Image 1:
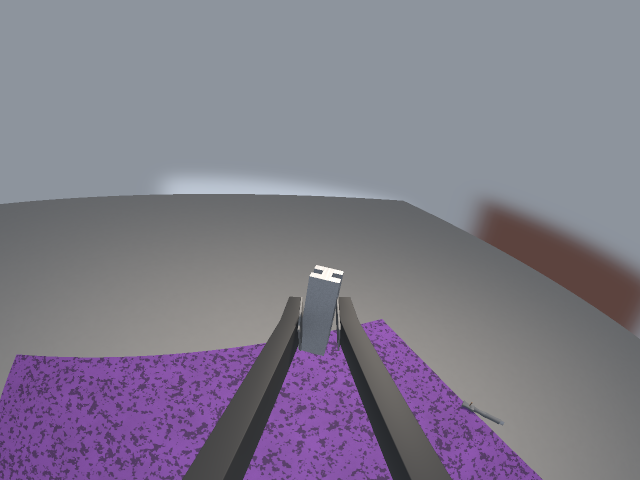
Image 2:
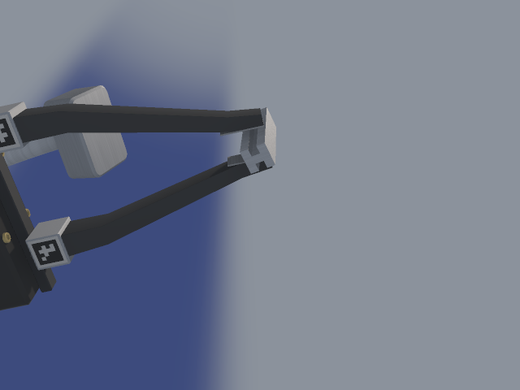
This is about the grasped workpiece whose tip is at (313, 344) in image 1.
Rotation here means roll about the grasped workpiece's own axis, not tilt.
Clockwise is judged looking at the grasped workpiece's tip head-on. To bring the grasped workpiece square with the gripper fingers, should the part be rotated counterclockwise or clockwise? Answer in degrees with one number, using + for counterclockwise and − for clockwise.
-12
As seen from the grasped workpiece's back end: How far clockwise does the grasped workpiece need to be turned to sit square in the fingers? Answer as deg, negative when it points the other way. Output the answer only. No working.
-12
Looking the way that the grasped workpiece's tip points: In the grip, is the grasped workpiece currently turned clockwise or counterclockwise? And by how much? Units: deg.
clockwise, 12 degrees
